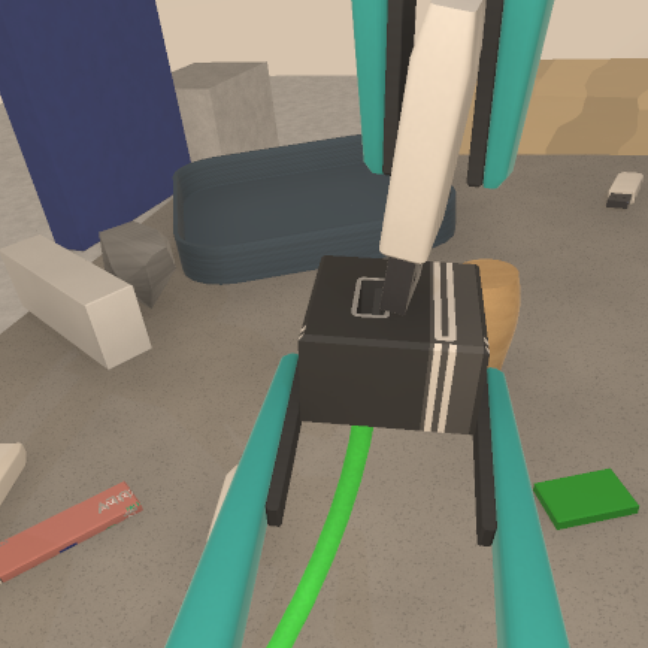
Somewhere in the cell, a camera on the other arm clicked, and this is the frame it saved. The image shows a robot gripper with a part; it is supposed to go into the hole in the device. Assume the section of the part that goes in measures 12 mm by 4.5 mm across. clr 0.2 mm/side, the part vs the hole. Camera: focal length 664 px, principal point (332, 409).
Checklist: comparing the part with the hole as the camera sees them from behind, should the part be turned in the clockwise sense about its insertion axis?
No
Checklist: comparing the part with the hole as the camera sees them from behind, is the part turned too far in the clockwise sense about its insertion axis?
Yes
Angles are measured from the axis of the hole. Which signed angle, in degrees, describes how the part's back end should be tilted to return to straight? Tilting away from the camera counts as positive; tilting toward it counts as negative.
+9.8°
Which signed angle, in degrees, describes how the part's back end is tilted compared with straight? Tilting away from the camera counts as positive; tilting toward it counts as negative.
-9.8°
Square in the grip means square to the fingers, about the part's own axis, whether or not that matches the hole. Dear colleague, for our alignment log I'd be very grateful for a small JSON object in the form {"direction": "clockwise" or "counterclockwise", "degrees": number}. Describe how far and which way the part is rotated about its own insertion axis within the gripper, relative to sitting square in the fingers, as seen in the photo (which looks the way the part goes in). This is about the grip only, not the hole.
{"direction": "counterclockwise", "degrees": 7.1}
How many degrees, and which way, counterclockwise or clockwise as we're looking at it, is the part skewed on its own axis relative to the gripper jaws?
7.1 degrees counterclockwise
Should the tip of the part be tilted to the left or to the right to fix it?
The tip should be tilted to the right.
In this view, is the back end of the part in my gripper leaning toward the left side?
No
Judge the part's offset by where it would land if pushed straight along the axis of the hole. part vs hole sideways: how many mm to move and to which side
5 mm, left
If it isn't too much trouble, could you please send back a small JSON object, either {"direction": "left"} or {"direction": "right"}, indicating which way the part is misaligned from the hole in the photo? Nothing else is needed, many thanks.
{"direction": "right"}
